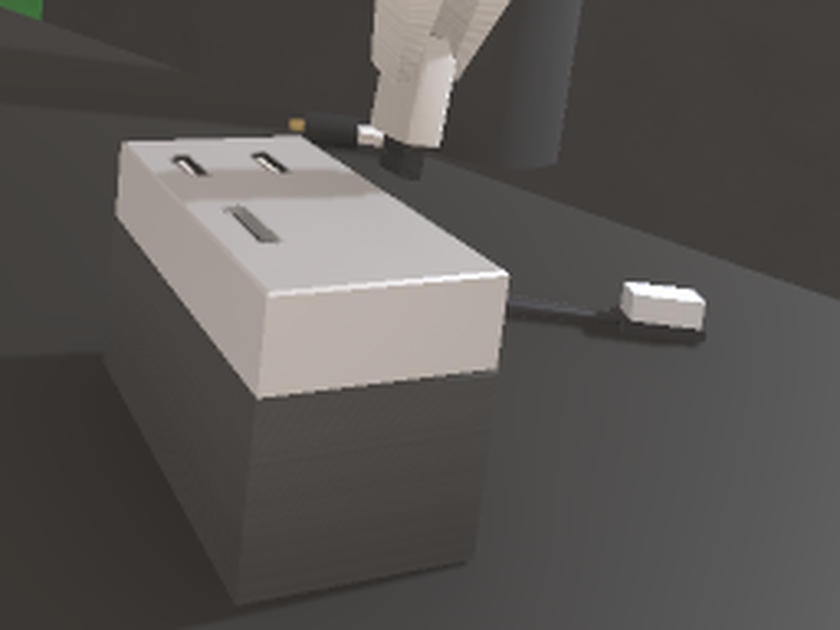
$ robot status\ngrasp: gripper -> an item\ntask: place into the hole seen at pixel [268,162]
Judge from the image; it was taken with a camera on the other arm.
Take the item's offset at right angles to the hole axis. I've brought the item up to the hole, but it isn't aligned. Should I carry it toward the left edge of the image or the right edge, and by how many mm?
The left edge, 31.7 mm

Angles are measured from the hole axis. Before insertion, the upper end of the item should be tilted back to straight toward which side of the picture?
Left

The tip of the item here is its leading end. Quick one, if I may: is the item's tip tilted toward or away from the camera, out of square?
Toward

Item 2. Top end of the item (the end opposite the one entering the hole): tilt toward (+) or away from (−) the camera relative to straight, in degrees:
-6°

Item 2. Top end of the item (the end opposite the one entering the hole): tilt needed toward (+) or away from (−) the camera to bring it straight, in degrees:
6°
